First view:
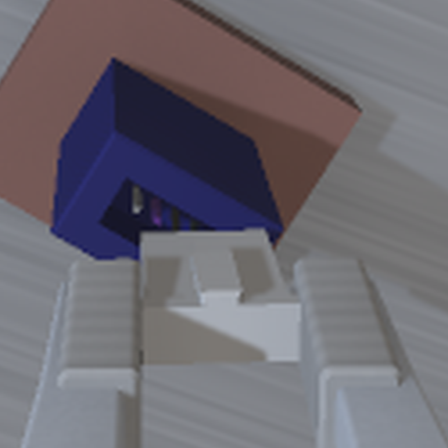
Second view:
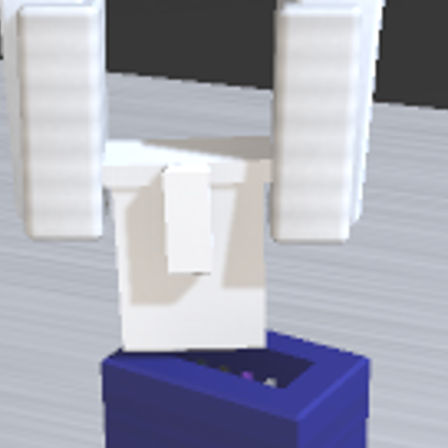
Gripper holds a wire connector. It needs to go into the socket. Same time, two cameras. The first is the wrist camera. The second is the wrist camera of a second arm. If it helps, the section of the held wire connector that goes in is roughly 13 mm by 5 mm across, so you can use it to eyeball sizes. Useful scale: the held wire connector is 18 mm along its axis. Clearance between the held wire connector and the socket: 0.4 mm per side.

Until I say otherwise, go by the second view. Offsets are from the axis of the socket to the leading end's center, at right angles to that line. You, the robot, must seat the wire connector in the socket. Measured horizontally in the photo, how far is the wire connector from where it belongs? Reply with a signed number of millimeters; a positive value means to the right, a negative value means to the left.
-3.6 mm
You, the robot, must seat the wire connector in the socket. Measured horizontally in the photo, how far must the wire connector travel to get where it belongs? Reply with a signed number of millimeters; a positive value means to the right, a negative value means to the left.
+3.6 mm
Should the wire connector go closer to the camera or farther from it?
Closer
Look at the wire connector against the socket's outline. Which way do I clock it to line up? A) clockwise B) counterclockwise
A
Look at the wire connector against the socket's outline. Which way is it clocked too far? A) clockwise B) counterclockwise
B
